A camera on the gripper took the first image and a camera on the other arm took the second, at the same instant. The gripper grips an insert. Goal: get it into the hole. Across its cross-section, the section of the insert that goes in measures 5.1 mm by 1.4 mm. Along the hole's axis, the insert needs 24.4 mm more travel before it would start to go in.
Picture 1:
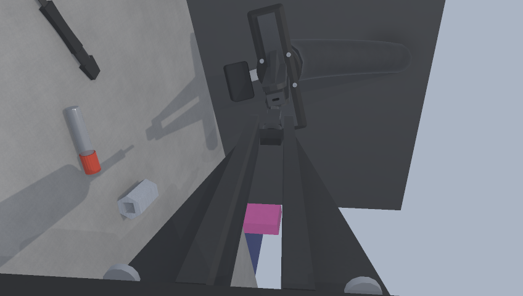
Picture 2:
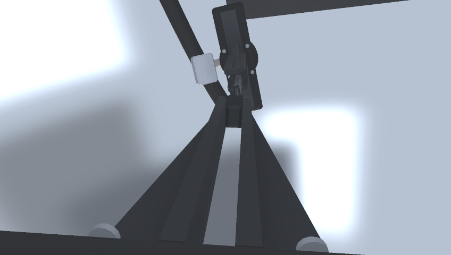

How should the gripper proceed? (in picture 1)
Twist the insert 13.9 degrees counterclockwise, as seen from its tail end. Then slide it straight in.
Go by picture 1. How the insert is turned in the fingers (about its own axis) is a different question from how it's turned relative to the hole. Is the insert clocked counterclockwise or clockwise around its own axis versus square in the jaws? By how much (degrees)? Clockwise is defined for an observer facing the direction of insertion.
Hard to tell from this view: somewhere between 16.0 degrees clockwise and 14.0 degrees counterclockwise. I'd look again from closer, or from another side.
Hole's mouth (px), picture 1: [275, 99]
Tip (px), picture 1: [274, 107]
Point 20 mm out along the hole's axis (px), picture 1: [274, 105]
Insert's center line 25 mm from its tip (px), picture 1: [273, 116]
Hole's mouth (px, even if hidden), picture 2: [235, 105]
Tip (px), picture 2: [236, 95]
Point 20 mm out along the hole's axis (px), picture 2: [236, 97]
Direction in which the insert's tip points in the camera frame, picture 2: [-0.07, 0.34, -0.94]
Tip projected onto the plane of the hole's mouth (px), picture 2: [235, 105]
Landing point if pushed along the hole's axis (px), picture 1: [275, 99]
